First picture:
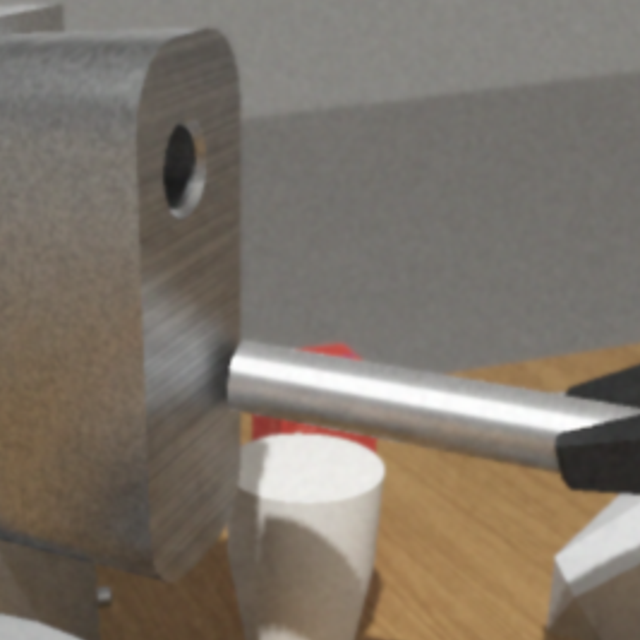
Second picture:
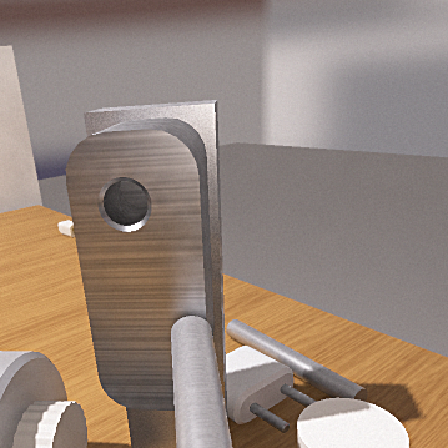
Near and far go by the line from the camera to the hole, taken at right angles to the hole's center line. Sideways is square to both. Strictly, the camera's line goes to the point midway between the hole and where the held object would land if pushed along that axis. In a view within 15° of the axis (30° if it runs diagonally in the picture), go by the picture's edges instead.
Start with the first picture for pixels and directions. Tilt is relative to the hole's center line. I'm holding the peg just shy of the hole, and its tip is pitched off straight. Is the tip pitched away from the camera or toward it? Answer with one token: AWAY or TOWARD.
TOWARD

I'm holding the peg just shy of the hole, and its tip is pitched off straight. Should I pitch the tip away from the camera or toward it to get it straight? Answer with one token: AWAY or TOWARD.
AWAY

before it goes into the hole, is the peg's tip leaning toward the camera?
yes

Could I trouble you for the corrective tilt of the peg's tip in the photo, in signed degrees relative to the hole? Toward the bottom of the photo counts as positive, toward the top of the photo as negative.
+3°

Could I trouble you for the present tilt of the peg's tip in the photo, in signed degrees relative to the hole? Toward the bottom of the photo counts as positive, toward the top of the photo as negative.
-3°

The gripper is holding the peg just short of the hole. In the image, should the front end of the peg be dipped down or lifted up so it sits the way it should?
down

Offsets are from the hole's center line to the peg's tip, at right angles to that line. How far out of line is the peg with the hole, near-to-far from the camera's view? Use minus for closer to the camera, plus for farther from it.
+24 mm

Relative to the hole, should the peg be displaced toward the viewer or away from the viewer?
Toward the viewer

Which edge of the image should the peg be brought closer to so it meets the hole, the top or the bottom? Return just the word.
top

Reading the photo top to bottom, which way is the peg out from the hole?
Toward the bottom

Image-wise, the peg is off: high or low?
Low
